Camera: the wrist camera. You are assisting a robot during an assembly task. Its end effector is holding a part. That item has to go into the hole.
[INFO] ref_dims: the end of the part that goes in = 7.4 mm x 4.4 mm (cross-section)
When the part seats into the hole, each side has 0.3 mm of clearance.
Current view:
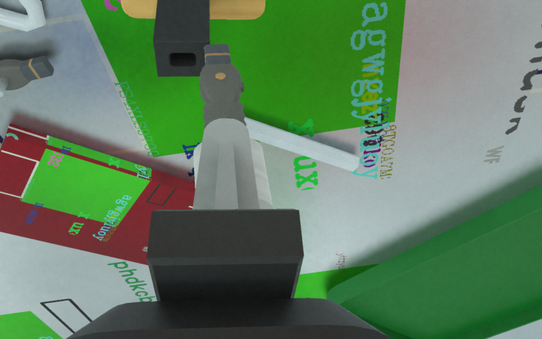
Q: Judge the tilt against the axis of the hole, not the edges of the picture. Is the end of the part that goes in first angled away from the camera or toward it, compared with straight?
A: away
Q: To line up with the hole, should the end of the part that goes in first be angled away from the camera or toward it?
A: toward
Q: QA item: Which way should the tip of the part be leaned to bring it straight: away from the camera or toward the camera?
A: The tip should be leaned 3° toward the camera.
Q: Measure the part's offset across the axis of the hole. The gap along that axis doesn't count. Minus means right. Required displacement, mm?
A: 10.1 mm
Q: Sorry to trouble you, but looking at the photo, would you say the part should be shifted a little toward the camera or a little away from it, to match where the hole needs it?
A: away
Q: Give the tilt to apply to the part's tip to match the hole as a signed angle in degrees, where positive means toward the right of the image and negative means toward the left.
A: +3°
